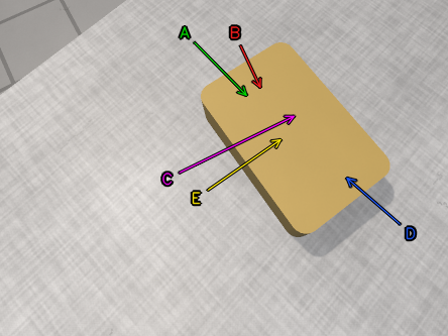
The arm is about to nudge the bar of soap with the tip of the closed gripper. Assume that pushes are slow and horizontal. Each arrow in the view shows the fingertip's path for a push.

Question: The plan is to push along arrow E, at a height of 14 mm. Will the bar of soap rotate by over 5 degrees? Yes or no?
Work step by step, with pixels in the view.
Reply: The push goes from [207, 190] to [280, 139].
In the view, it goes mostly right.
The center of mass is at [289, 136].
The push's line passes through the center of mass.
Pushing right, through the center of mass, slides it with almost no turn.
Answer: No
